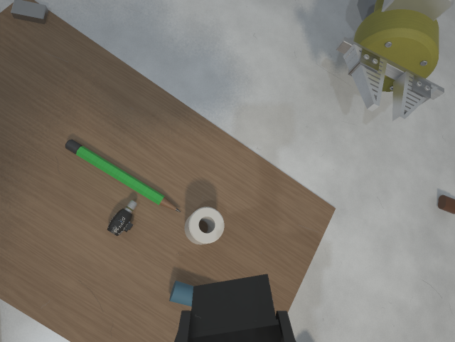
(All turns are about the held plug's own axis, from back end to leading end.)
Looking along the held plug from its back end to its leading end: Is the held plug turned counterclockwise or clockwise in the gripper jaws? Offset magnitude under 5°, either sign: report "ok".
Counterclockwise

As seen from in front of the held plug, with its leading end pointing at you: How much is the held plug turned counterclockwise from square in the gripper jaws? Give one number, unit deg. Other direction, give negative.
-13

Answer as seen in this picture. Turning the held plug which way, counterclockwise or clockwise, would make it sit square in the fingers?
Clockwise

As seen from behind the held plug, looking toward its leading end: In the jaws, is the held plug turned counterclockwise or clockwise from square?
Counterclockwise
